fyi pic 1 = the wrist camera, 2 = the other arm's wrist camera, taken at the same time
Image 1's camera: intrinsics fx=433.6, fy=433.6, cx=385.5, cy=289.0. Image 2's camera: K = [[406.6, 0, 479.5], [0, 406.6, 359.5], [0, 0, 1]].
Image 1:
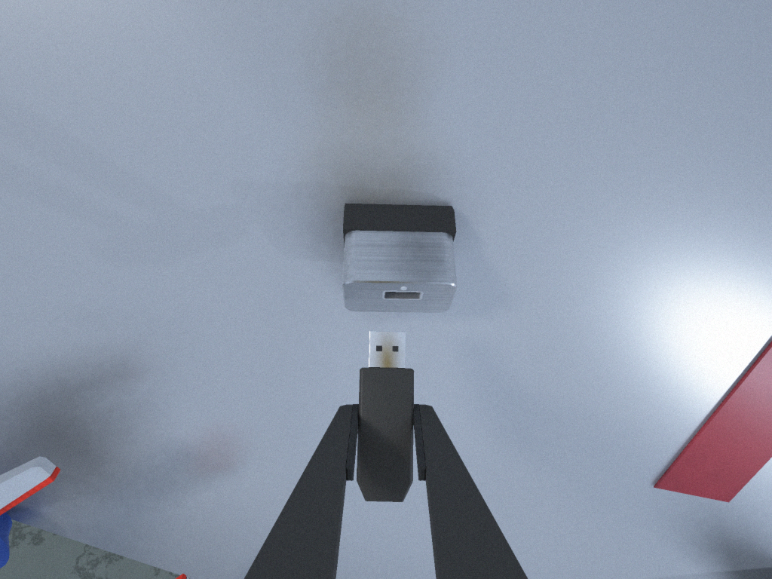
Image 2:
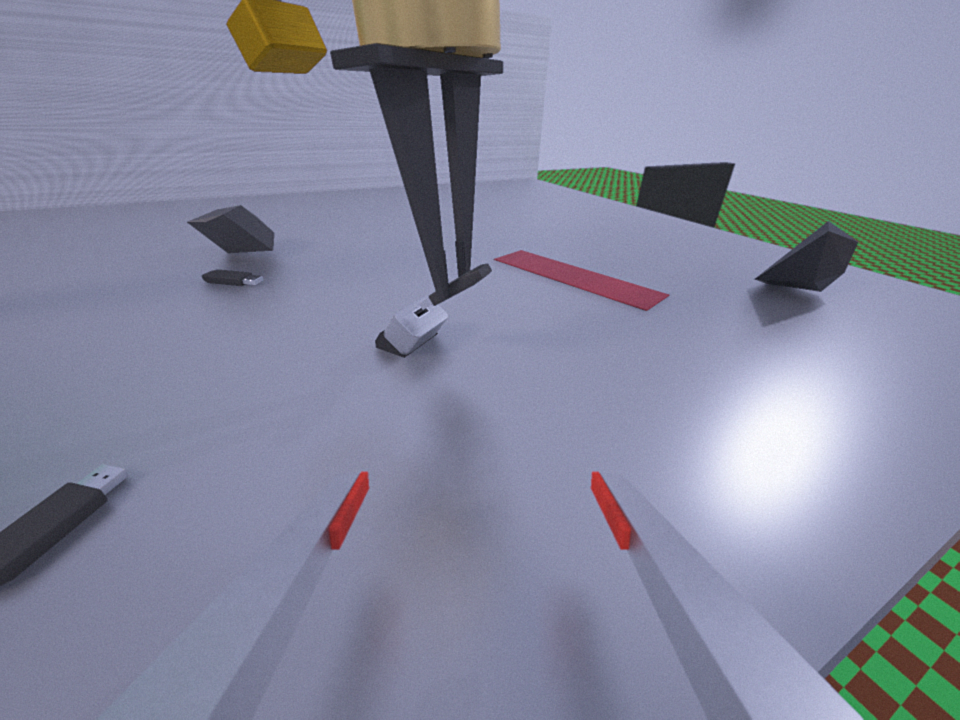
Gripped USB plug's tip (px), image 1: (387, 331)
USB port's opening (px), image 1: (402, 295)
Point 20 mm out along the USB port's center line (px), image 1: (403, 349)
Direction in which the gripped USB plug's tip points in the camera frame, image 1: [0.02, -0.99, 0.16]
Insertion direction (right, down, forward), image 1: [0.00, -0.88, 0.48]
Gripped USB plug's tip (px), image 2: (426, 303)
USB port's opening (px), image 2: (421, 311)
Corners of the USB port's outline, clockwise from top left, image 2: (413, 312), (424, 305), (429, 310), (418, 317)
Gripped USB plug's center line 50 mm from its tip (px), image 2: (482, 271)
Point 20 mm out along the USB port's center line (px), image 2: (434, 292)
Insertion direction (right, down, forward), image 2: [-0.51, 0.53, 0.67]
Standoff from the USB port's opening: 13.2 mm
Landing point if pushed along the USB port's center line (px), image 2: (417, 315)
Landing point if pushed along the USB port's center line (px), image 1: (387, 296)
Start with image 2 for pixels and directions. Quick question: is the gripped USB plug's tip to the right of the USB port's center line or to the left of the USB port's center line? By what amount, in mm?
Left, 0.6 mm
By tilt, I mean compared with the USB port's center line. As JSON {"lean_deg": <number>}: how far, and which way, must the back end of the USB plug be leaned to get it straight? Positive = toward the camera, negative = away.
{"lean_deg": -6}
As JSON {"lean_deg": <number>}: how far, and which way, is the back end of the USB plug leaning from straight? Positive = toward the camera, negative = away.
{"lean_deg": 6}
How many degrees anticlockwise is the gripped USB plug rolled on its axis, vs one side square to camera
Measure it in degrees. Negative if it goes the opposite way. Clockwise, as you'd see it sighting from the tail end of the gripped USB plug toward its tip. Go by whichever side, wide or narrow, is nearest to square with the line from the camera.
4
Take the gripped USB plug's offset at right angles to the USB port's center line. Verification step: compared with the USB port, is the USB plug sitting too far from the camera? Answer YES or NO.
NO
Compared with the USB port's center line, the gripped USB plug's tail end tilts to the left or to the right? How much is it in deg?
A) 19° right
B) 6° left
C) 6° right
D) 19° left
A
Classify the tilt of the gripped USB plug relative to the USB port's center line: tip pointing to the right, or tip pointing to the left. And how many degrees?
Left, 19°
